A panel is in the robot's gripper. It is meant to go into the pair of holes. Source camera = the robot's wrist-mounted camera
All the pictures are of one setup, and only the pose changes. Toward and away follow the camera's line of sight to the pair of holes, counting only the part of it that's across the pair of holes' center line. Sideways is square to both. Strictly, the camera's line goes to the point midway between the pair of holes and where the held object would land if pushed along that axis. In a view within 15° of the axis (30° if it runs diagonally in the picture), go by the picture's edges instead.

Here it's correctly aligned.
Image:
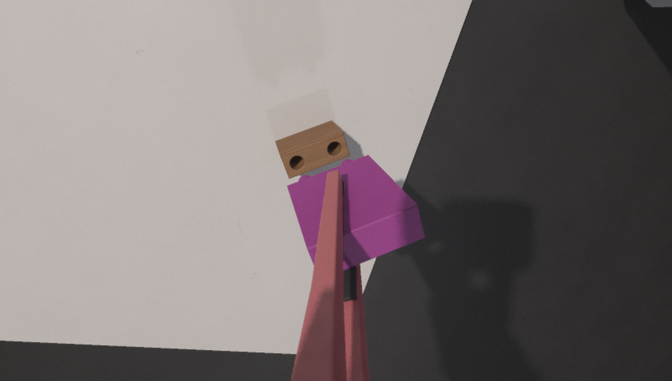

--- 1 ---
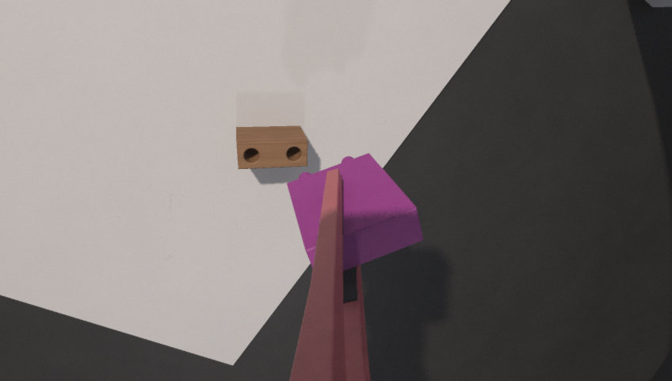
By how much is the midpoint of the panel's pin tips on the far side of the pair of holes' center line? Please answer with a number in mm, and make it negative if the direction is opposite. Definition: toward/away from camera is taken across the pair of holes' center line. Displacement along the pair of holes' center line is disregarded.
7
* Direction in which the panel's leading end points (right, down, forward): [-0.22, -0.42, 0.88]

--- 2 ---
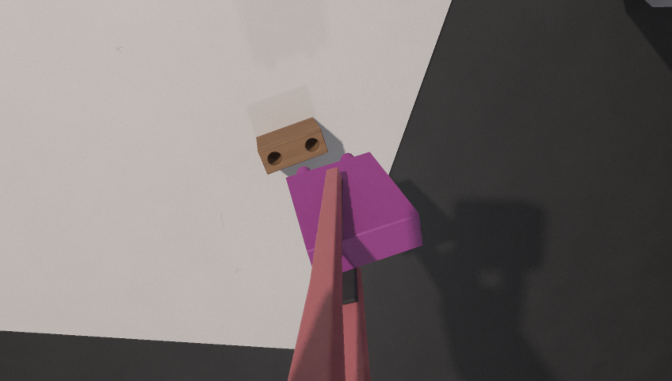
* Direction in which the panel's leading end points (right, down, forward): [-0.24, -0.47, 0.85]

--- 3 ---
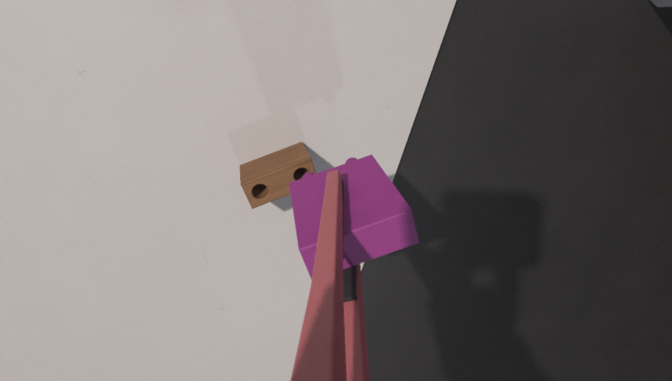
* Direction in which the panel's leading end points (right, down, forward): [-0.17, -0.42, 0.89]

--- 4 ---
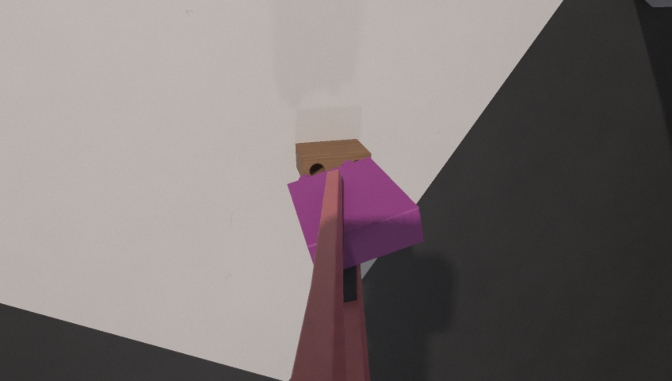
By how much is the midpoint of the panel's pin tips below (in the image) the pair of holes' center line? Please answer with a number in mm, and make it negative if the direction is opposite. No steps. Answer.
-3
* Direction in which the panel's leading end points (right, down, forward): [-0.23, -0.39, 0.89]

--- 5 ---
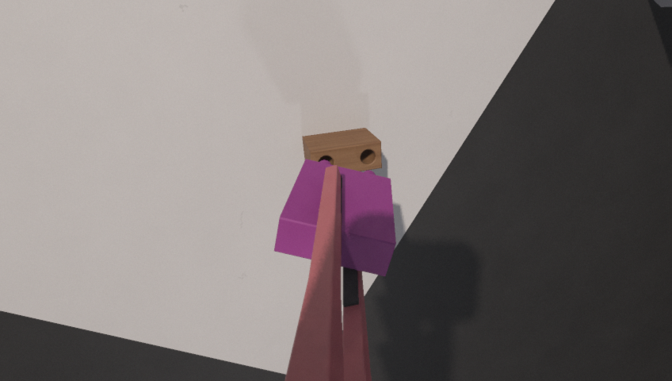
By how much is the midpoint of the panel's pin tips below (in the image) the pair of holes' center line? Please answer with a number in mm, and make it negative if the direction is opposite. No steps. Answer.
2
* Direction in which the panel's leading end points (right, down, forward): [0.09, -0.43, 0.90]

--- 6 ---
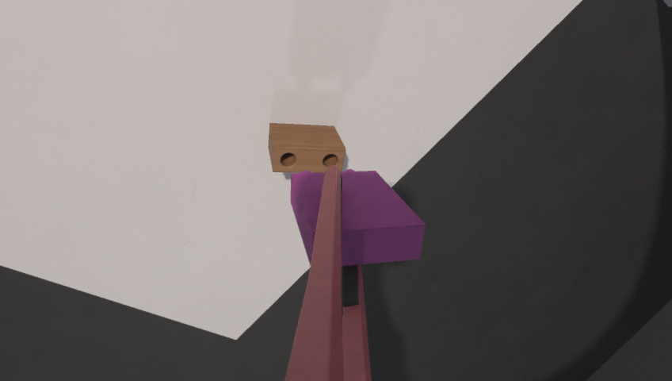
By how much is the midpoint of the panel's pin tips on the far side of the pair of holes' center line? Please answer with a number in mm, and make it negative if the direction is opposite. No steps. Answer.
3
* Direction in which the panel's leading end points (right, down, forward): [-0.23, -0.39, 0.89]
